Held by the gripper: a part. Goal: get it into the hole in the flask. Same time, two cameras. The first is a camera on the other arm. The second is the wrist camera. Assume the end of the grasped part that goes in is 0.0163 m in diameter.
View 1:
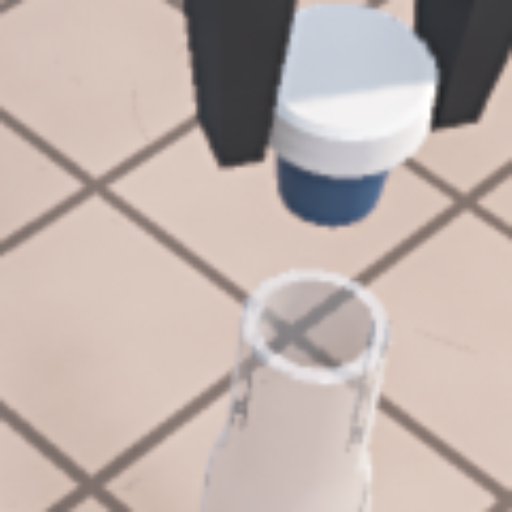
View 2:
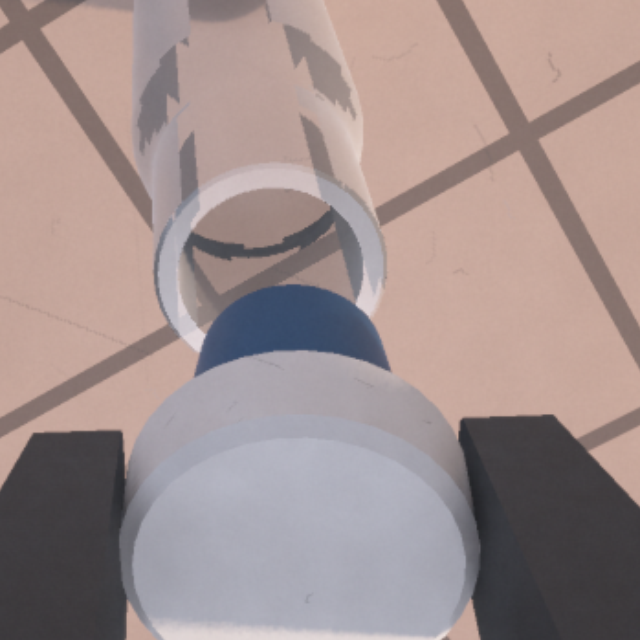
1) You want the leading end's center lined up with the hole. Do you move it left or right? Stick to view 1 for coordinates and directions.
Right

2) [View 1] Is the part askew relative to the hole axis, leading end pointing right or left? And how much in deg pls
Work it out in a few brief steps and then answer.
Leading end at (328, 186)
20 mm back along its center line: (343, 85)
If it were straight, that would be at (348, 73)
The difference has a component of 3.1 px left
At about 7.99 px/mm, that's 3.1 / 7.99 = 0.4 mm
Its tail end leans asin(0.4 / 20) = 1° that way, so its leading end points right
So: Right, 1°

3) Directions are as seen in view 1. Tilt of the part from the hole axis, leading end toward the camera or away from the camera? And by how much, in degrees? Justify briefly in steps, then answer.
Leading end at (328, 186)
20 mm back along its center line: (343, 85)
If it were straight, that would be at (348, 73)
The difference has a component of 11.7 px toward the camera
At about 5.28 px/mm, that's 11.7 / 5.28 = 2.2 mm
Its tail end leans asin(2.2 / 20) = 6° that way, so its leading end points away from the camera
So: Away, 6°

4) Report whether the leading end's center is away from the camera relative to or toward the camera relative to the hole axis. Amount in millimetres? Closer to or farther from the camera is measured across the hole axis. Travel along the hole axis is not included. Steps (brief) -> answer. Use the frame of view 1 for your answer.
View 1: leading end at (328, 186), hole at (316, 323)
View 2: leading end at (291, 363), hole at (270, 274)
Let g be the gap along the axis, d the offset away from view 1's camera, and s the offset to the right in view 1
s ≈ -1.6 mm
In view 1 it looks 18.1 mm out along the axis: 0.67 g + 0.74 d = 18.1
In view 2 it looks 6.9 mm out along the axis: 0.43 g - 0.75 d + 0.51 s = 6.9
Solving: g = 23.5 mm, d = 3.2 mm
So: Away, 3.2 mm
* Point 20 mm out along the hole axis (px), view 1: (334, 223)
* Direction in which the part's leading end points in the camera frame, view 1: [-0.03, 0.62, 0.78]
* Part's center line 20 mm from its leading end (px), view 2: (296, 532)
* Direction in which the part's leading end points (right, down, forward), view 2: [0.06, -0.54, 0.84]
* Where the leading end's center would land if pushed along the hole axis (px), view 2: (269, 238)
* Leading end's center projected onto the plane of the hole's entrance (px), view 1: (308, 305)
